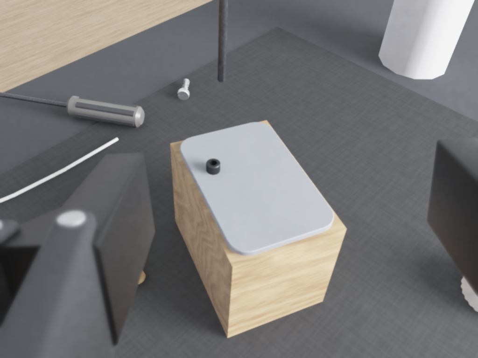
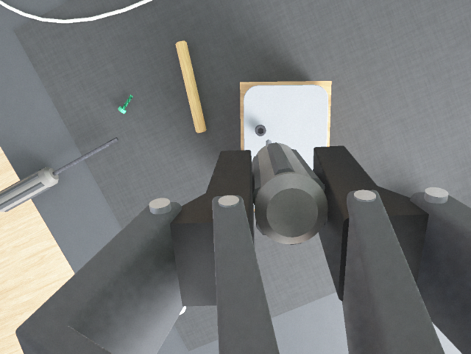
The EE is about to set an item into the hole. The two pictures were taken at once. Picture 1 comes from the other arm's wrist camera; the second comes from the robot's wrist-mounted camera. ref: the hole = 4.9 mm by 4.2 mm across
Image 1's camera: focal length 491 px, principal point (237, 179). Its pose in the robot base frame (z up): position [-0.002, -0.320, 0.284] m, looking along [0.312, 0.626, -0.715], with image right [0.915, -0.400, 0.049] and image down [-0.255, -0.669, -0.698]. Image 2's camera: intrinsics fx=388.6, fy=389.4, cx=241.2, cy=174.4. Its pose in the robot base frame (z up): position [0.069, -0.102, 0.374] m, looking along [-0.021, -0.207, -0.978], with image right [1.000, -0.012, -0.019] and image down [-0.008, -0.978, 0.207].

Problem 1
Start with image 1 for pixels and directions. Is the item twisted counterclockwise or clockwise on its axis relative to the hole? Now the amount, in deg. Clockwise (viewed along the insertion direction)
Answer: Unclear from this view: somewhere between 22° clockwise and 21° counterclockwise. A closer look or another angle would help.
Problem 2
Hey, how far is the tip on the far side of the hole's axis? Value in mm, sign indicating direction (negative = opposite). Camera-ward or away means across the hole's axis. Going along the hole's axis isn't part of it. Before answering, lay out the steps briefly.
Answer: Tip at (221, 80), hole at (213, 162)
Gap along the axis ≈ 57.1 mm
Pushed straight in, it lands at (219, 163)
Its miss has a component of 0.2 px toward the camera
Scale that way ≈ 1.19 px/mm
Offset = 0.2 / 1.19 = 0.2 mm
Answer: -0.2
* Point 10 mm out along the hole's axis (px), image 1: (213, 150)
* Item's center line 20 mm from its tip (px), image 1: (222, 44)
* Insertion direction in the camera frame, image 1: [-0.05, 0.70, 0.71]
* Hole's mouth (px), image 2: (260, 130)
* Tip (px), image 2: (268, 142)
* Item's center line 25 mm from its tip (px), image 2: (270, 148)
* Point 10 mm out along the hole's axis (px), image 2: (261, 132)
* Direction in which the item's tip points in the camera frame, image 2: [0.03, -0.20, 0.98]
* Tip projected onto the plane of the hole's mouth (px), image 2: (264, 132)
